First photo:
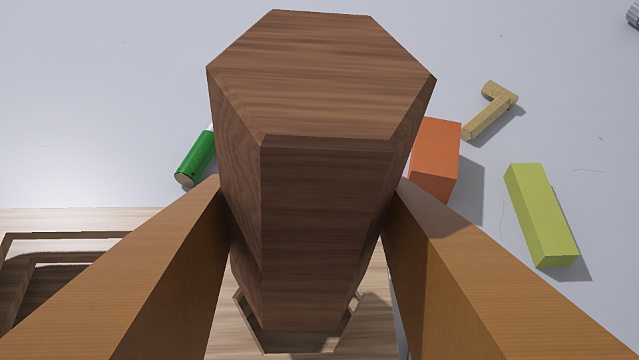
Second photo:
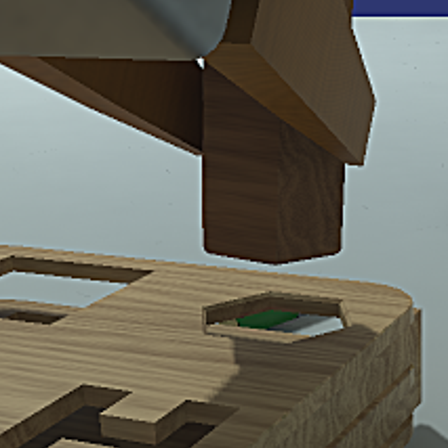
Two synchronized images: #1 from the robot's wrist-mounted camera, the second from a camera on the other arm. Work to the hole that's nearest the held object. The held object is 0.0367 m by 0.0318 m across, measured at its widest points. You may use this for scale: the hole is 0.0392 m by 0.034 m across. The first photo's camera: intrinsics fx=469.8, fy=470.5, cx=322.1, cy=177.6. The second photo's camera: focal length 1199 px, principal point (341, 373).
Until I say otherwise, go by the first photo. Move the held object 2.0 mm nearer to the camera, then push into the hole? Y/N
No. That move goes the wrong way. Swing the held object's top 4 deg to the left, pivoting on its bottom. Shift the held object 2.0 mm further from the camera. Then slide it straight in.
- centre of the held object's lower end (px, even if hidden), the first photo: (298, 274)
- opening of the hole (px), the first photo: (298, 296)
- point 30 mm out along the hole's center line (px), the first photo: (296, 248)
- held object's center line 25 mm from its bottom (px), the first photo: (304, 227)
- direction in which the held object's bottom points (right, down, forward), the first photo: [-0.10, 0.61, 0.79]
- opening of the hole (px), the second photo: (275, 316)
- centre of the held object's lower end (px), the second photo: (270, 243)
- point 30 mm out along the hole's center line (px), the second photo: (270, 196)
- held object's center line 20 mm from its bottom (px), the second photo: (272, 160)
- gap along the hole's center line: 19.0 mm
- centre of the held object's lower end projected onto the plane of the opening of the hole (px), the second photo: (273, 318)
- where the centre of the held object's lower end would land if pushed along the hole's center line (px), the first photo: (300, 302)
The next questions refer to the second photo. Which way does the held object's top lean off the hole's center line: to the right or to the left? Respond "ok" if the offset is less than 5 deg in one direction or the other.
ok
